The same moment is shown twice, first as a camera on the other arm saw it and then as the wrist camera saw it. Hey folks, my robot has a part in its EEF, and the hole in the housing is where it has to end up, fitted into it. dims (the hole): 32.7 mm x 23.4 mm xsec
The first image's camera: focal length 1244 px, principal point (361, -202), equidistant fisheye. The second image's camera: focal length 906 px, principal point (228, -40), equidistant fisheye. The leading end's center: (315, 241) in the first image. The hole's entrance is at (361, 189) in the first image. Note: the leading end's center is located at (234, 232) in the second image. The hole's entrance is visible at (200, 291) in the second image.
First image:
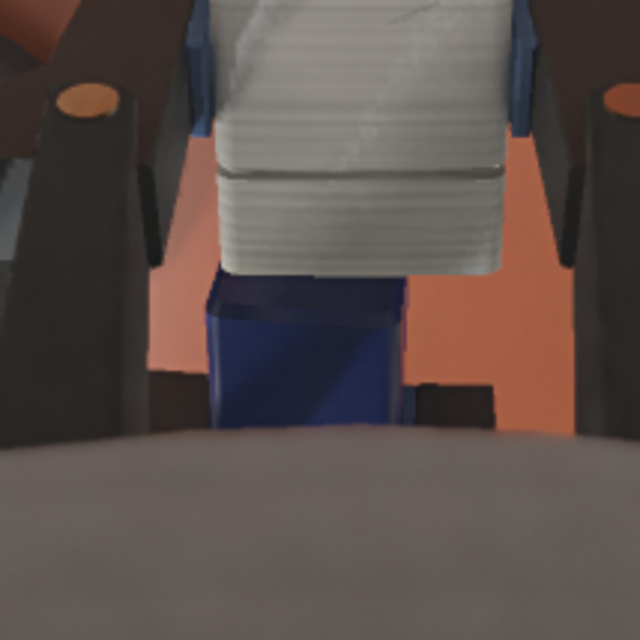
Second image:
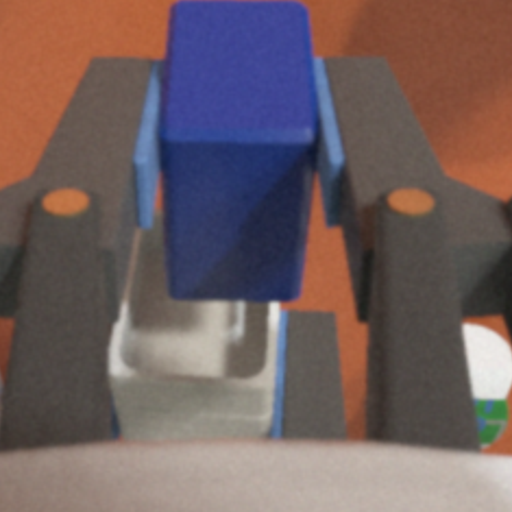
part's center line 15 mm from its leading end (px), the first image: (316, 347)
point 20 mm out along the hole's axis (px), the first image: (361, 343)
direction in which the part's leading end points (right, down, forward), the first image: [0.01, -0.98, -0.19]
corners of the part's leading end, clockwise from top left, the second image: (181, 170), (286, 172), (293, 300), (174, 298)
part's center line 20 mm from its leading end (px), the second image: (236, 146)
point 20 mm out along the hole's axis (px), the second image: (197, 216)
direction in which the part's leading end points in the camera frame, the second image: [-0.02, 0.84, 0.55]
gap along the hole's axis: 9.7 mm
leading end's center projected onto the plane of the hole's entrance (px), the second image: (233, 267)
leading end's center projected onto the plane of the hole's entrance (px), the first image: (314, 165)

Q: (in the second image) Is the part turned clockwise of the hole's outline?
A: No.

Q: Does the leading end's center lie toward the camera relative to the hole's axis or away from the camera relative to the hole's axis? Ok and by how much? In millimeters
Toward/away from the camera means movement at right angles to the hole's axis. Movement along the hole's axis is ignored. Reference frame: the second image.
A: 5.1 mm away

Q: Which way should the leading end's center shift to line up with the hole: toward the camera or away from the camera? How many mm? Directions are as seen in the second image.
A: 5.1 mm toward

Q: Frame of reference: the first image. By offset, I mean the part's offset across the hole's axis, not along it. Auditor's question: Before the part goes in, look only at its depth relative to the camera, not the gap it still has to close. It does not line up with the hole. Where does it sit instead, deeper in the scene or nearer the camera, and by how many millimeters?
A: Deeper in the scene, 5.7 mm

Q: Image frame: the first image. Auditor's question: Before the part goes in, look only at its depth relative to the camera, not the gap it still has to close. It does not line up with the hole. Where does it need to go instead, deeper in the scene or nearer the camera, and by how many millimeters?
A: Nearer the camera, 5.7 mm
